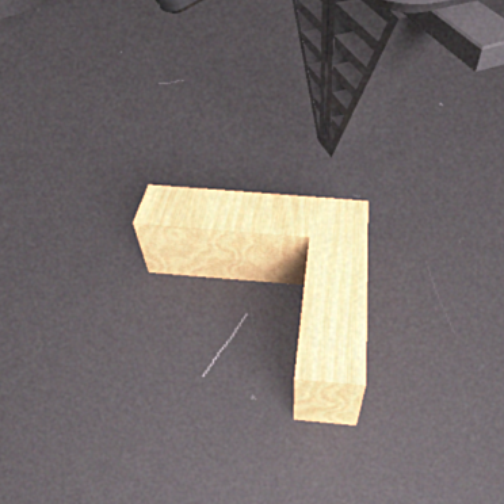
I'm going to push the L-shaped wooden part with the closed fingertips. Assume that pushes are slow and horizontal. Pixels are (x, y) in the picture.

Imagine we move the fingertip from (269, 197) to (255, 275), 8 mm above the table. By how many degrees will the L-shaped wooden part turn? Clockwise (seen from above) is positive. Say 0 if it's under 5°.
-22
